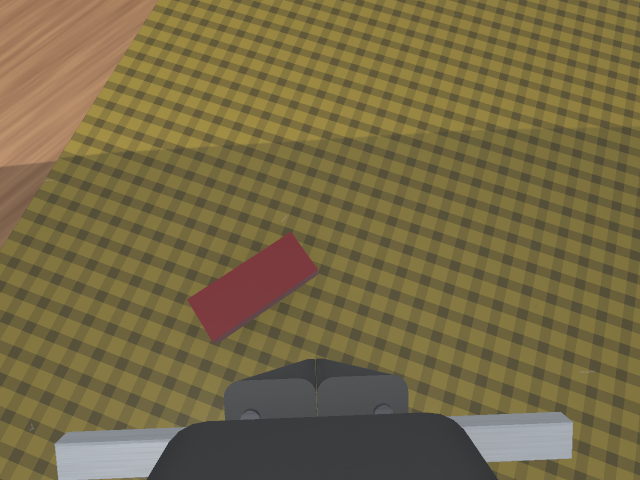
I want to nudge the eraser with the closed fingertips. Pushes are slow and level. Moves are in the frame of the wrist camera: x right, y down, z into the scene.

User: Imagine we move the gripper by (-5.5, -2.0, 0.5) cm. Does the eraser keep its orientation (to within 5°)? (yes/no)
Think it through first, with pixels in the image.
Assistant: The push goes from (315, 364) to (182, 312).
In the image, it goes mostly left.
The center of mass is at (255, 286).
The push's line passes below the center of mass.
Pushing left, below the center of mass, turns it clockwise.
Answer: no
